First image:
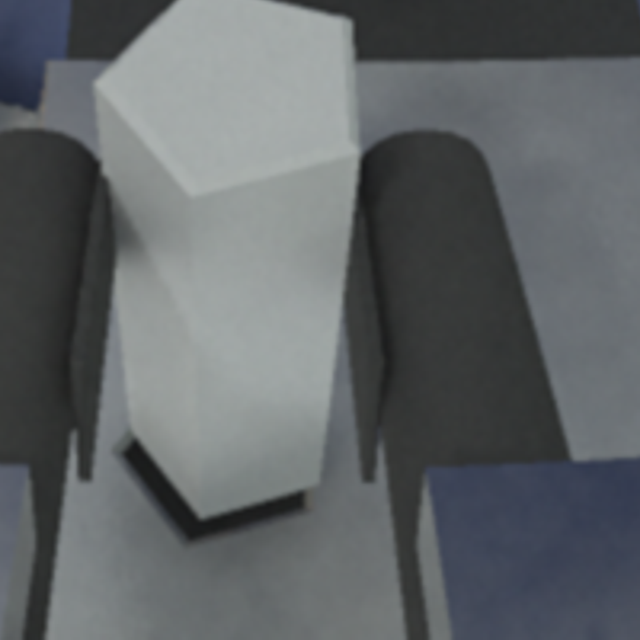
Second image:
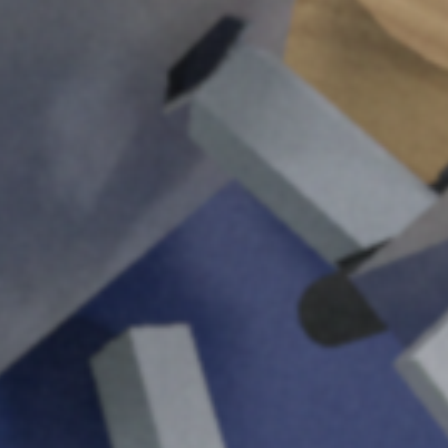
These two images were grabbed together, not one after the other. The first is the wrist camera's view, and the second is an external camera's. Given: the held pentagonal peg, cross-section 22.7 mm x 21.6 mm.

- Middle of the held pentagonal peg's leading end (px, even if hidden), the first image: (234, 433)
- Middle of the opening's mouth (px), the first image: (221, 452)
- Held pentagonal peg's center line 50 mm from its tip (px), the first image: (236, 199)
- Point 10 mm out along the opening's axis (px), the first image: (221, 416)
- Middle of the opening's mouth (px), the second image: (205, 61)
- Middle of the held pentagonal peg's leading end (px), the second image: (224, 84)
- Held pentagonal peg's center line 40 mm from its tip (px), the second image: (380, 221)
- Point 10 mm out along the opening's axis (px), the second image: (243, 94)
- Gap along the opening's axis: 6.3 mm
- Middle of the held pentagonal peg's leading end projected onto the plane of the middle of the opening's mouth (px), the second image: (200, 64)
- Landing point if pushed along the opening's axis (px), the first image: (233, 455)
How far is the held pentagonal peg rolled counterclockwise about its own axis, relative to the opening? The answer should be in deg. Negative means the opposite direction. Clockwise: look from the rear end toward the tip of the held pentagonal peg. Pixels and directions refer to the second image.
0
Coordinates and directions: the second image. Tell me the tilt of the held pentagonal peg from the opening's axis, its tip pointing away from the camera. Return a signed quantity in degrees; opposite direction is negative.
0
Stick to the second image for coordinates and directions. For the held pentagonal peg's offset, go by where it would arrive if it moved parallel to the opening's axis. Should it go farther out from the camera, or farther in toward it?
Farther out from the camera, 1.0 mm.
